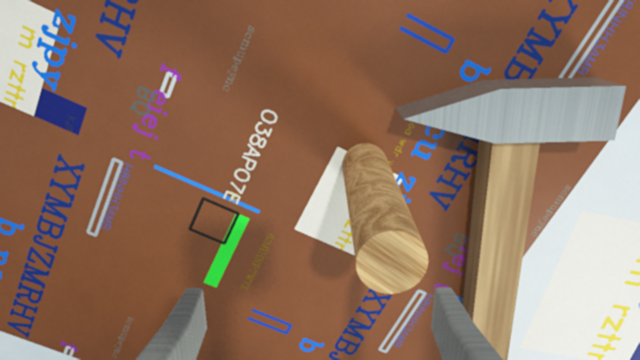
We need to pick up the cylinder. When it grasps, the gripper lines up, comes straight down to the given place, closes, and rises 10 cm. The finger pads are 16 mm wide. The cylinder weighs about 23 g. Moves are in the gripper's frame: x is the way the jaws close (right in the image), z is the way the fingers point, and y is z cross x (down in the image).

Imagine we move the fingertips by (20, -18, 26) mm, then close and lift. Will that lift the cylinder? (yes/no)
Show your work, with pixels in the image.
Open fingertips: (276, 218) and (478, 217)
Their height above the table: 75 mm
Way in: clear.
The fingers overlap it by 19 mm from their tips.
Width at the pads: 22 mm
Once gripped, the pads press on it head-on.
Weight: about 23 g
Center of mass: (375, 202), 6 mm horizontally from the middle of where it's gripped
The pads can hold that.
Answer: yes
